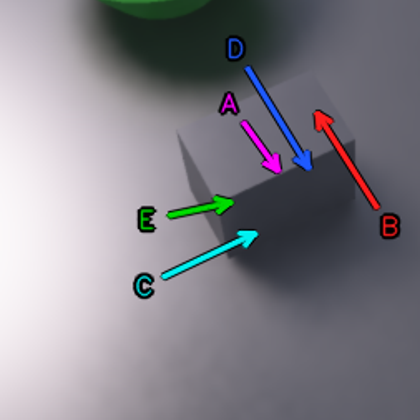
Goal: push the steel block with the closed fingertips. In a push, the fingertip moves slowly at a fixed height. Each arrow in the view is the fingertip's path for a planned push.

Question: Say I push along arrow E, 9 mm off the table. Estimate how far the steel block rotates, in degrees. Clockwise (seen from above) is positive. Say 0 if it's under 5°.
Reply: 0
